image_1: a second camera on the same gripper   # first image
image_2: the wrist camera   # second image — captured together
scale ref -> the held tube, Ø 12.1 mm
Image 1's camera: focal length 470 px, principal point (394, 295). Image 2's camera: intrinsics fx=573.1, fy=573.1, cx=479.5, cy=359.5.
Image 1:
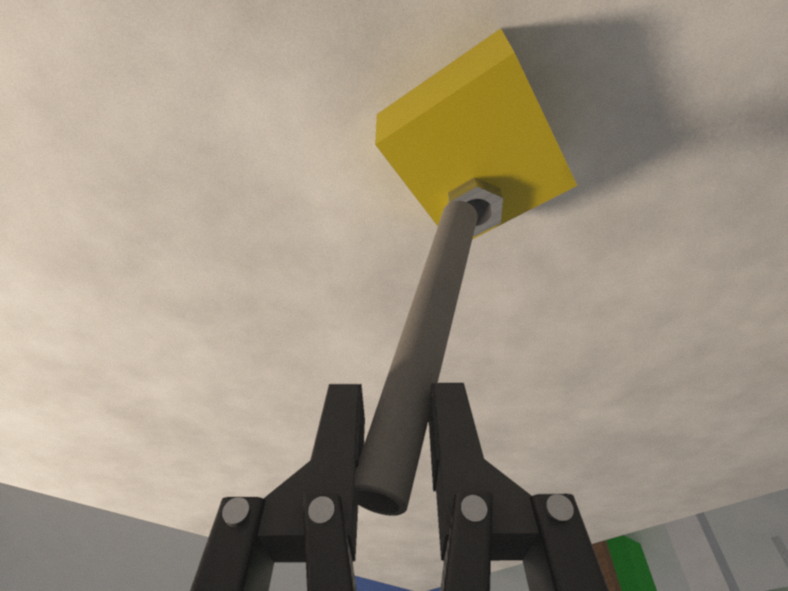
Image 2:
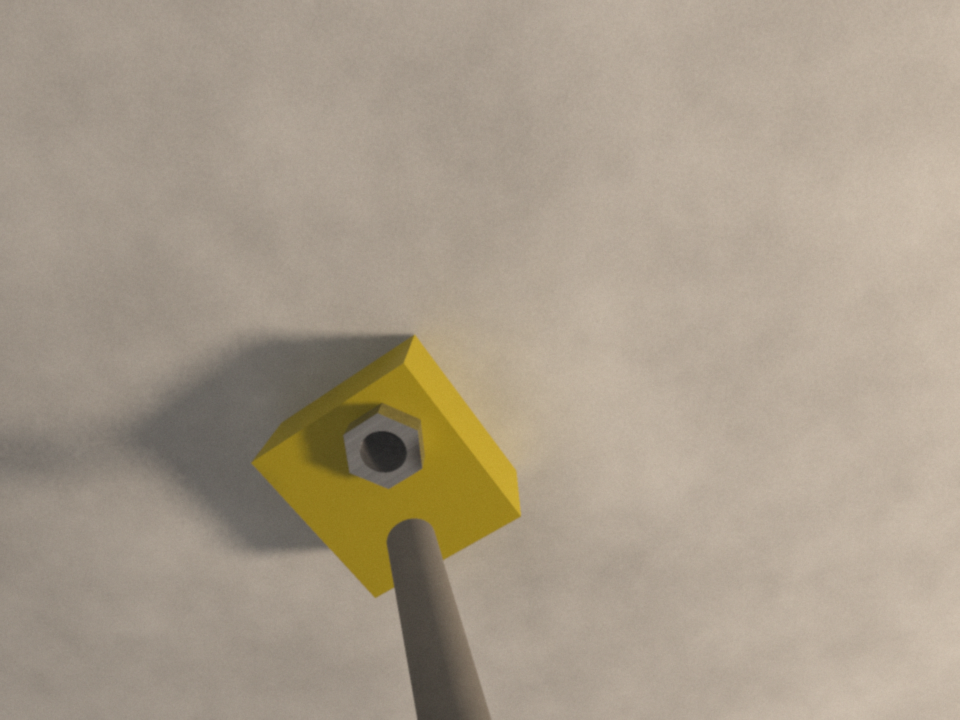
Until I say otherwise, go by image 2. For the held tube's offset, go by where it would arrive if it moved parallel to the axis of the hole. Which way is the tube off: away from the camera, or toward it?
away
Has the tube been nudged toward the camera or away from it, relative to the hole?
Away from it
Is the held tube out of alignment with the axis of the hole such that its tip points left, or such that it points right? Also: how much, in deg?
14.8° left
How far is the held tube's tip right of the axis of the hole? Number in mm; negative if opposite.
12.7
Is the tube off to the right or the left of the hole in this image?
The right
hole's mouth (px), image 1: (475, 212)
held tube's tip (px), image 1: (459, 215)
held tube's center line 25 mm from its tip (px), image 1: (446, 260)
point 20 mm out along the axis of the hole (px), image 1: (482, 244)
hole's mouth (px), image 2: (383, 452)
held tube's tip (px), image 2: (411, 539)
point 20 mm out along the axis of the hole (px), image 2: (369, 492)
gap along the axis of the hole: 20.8 mm
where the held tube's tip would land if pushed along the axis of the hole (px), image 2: (419, 492)
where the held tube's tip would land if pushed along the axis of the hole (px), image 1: (454, 184)
